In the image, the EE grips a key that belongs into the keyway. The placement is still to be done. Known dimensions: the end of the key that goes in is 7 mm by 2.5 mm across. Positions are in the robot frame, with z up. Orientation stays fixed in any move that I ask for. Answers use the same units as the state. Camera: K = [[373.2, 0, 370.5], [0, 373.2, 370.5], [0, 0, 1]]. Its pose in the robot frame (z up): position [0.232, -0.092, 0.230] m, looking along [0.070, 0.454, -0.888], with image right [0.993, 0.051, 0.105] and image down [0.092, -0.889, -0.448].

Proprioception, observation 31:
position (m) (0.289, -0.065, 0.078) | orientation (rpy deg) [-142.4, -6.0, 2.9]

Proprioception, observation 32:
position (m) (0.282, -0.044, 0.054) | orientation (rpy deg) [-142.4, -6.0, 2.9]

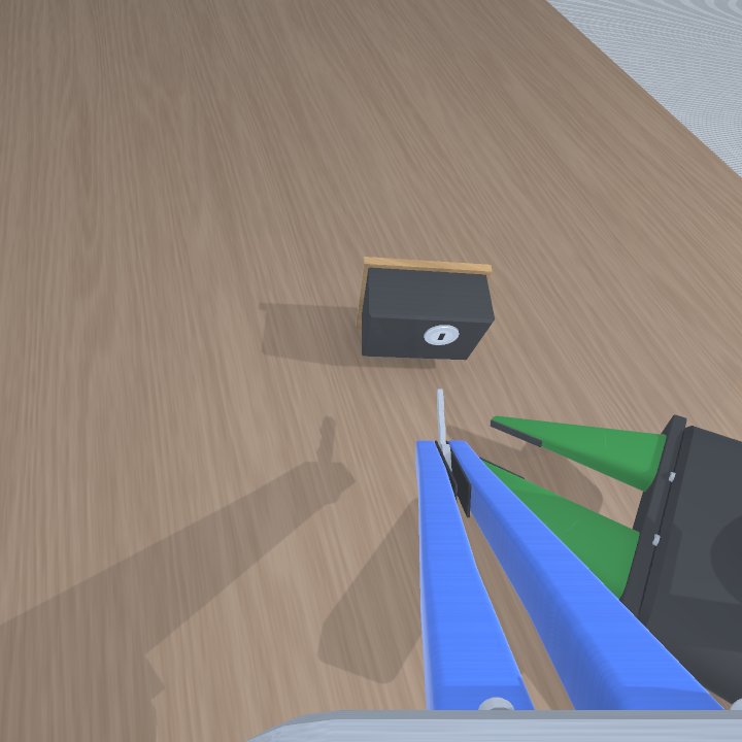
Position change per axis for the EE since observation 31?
(-0.007, 0.021, -0.024)
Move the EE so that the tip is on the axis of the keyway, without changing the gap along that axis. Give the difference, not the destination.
(0.007, 0.000, -0.009)
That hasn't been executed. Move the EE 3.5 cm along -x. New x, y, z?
(0.247, -0.044, 0.054)
